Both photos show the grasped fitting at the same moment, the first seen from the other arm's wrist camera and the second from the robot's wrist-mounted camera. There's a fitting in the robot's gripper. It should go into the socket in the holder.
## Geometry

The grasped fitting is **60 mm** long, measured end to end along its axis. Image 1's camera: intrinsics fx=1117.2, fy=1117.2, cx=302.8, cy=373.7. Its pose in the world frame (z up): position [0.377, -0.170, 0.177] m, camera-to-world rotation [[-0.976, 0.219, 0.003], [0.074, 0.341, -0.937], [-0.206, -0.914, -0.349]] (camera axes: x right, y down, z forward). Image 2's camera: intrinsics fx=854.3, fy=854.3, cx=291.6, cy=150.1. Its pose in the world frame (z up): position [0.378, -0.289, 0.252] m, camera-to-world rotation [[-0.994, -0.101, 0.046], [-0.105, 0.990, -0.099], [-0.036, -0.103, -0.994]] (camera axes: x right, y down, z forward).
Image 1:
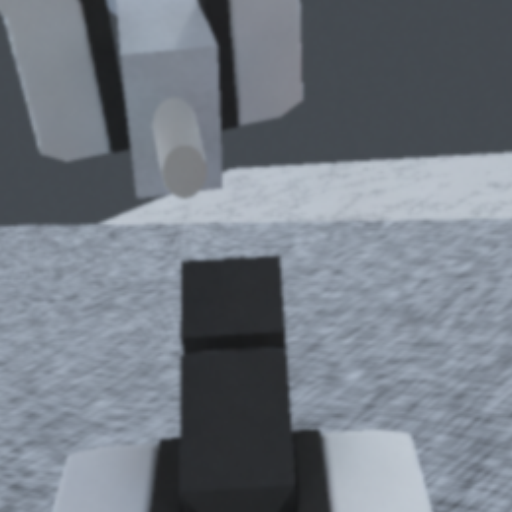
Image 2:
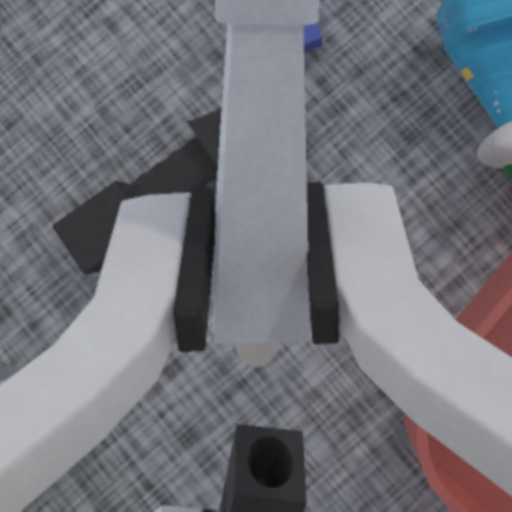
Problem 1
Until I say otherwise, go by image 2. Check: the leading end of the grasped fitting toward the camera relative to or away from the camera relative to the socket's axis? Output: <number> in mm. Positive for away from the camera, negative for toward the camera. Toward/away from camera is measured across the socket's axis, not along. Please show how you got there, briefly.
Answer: Image 2: leading end at (255, 347), socket at (270, 461)
Image 1: leading end at (184, 172), socket at (235, 300)
Let g be the gap along the axis, d the offset away from image 2's camera, and s the offset to the right in image 2
s ≈ -4.3 mm
In image 2 it looks 10.7 mm out along the axis: 0.7 g + 0.72 d + 0.02 s = 10.7
In image 1 it looks 12.2 mm out along the axis: 0.75 g - 0.65 d + 0.13 s = 12.2
Solving: g = 16.3 mm, d = -0.8 mm
Final answer: -0.8

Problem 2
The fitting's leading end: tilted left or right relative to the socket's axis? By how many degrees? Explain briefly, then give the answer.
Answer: Leading end at (255, 347)
30 mm back along its center line: (262, 82)
If it were straight, that would be at (309, 90)
The difference has a component of 48.0 px left
At about 10.91 px/mm, that's 48.0 / 10.91 = 4.4 mm
Its back end leans asin(4.4 / 30) = 8° that way, so its leading end points right
Final answer: 8° right

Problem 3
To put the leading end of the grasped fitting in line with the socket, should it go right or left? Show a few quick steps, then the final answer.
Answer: Leading end at (255, 347), socket at (270, 461)
Gap along the axis ≈ 16.4 mm
Pushed straight in, it lands at (232, 458)
Its miss has a component of 37.2 px left
Scale that way ≈ 8.67 px/mm
Offset = 37.2 / 8.67 = 4.3 mm
Final answer: Right

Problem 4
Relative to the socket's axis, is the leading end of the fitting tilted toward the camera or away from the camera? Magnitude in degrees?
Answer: 1° toward

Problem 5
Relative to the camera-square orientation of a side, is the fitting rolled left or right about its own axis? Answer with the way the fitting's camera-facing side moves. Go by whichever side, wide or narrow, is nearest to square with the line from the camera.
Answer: Right

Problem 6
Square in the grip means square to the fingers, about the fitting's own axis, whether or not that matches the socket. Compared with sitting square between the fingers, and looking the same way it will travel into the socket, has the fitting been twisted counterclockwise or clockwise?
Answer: counterclockwise

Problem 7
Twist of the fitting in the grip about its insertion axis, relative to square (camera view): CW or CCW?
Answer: CCW

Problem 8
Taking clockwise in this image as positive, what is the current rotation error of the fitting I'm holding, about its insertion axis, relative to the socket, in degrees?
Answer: -3°

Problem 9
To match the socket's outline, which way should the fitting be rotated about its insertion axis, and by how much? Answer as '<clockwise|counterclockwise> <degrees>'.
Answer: clockwise 3
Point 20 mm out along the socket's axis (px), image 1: (230, 146)
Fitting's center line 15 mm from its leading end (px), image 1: (165, 79)
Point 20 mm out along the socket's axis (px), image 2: (302, 324)
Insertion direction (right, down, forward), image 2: [-0.18, 0.88, 0.44]
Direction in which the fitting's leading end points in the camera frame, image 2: [-0.04, 0.91, 0.42]
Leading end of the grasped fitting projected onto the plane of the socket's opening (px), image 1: (184, 302)
